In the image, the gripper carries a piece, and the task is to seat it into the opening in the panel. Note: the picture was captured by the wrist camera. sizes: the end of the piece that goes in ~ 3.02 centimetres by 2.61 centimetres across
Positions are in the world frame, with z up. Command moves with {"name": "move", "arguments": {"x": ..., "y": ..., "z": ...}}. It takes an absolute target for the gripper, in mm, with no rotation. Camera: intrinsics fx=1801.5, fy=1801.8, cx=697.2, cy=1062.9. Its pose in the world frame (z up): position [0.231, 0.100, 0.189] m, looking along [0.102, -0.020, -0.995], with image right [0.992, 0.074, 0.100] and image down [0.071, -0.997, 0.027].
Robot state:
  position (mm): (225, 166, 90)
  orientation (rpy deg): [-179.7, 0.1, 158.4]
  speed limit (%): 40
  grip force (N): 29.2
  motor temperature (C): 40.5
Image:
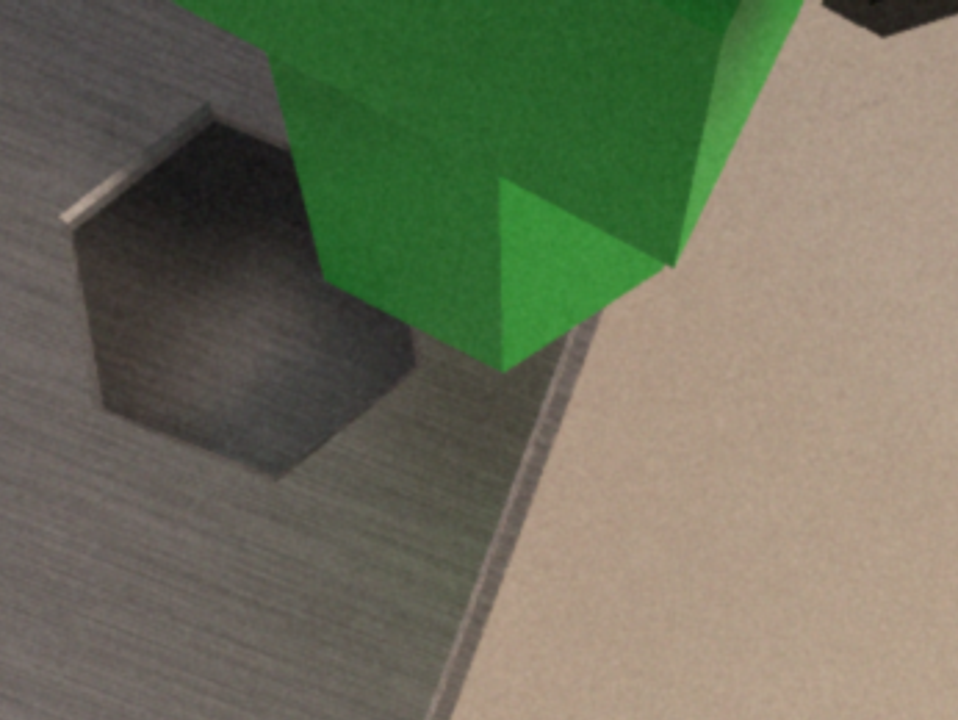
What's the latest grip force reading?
29.2 N
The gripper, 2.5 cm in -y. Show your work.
Now at (225, 166, 90)
Move by (0, -25, 0)
x: 225 + 0 = 225
y: 166 - 25 = 141
z: 90 + 0 = 90
Final answer: {"name": "move", "arguments": {"x": 225, "y": 141, "z": 90}}
